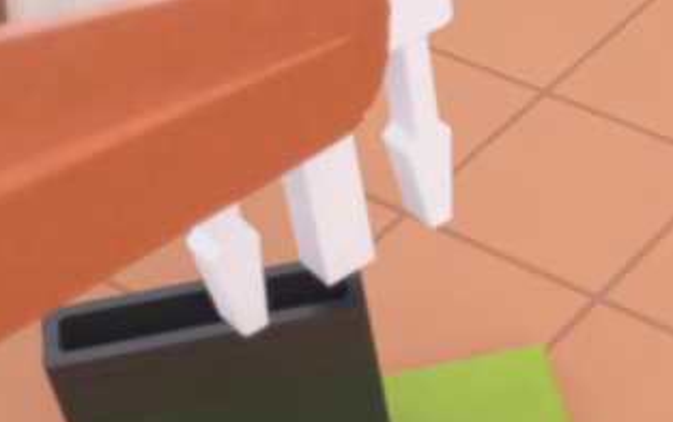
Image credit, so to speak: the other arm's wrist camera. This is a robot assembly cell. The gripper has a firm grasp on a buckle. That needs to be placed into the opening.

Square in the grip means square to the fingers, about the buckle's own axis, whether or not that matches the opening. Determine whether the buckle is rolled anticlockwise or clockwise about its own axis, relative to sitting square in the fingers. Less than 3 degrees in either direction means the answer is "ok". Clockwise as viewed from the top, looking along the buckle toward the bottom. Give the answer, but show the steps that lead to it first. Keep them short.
Across its bottom, its midline runs from (231, 324) to (439, 205)
Square in the fingers, that would run from (263, 343) to (408, 189)
So it's rolled about 20° clockwise
So: Clockwise

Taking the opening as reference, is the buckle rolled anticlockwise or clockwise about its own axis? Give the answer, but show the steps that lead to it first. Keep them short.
Across its bottom, its midline runs from (231, 324) to (439, 205)
Matched to the opening, that would run from (211, 287) to (463, 238)
So it's rolled about 28° anticlockwise
So: Anticlockwise
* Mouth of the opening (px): (203, 307)
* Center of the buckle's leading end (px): (338, 263)
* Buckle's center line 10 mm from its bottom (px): (325, 201)
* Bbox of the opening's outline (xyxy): [57, 262, 349, 354]
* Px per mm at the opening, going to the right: 8.1
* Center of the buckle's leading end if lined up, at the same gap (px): (198, 291)
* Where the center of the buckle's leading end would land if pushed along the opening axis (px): (342, 279)
